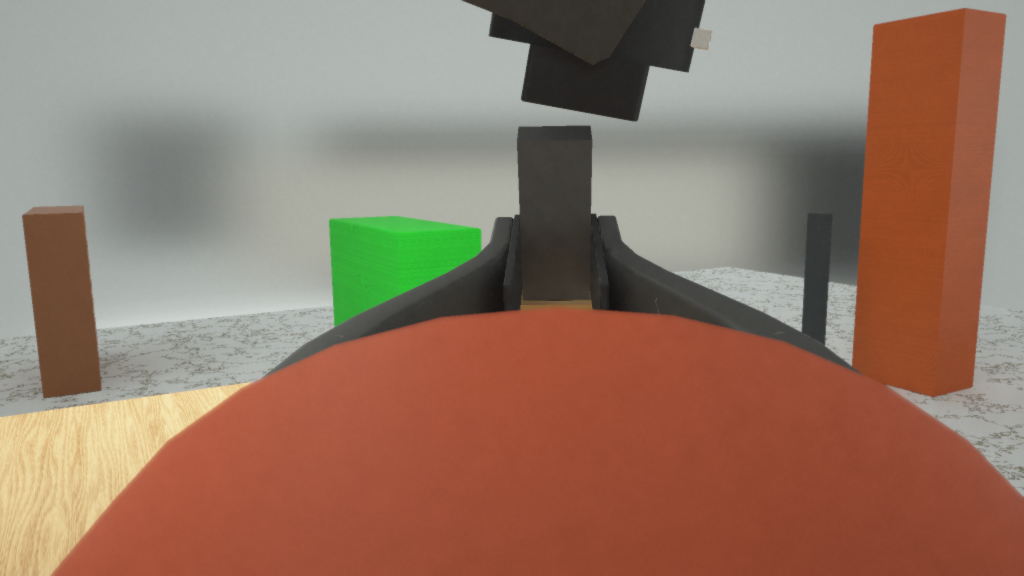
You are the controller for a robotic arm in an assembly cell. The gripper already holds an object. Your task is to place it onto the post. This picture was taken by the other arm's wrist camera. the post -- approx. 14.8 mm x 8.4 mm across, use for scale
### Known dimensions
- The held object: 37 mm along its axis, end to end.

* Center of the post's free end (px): [554, 133]
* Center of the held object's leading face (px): [578, 108]
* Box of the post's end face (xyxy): [516, 125, 592, 141]
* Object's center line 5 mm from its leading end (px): [583, 82]
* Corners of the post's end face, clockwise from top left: [518, 126], [590, 125], [592, 140], [516, 141]
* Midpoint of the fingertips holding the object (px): [622, 1]
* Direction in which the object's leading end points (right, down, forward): [-0.17, 0.94, 0.31]
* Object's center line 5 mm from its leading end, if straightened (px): [578, 83]
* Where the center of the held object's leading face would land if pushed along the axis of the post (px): [578, 134]
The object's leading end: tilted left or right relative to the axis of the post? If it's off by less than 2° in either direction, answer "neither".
Left
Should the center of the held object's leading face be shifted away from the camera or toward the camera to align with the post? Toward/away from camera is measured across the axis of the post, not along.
Away
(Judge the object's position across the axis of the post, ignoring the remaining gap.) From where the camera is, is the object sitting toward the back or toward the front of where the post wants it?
front
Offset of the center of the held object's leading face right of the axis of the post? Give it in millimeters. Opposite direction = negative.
4.7
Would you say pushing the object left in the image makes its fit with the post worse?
No
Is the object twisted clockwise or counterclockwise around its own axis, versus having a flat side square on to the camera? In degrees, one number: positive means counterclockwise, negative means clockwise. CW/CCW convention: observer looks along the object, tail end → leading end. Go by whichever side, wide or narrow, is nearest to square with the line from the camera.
2
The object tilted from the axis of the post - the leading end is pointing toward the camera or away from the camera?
Toward
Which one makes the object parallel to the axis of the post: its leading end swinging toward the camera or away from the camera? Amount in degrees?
Away, 14°
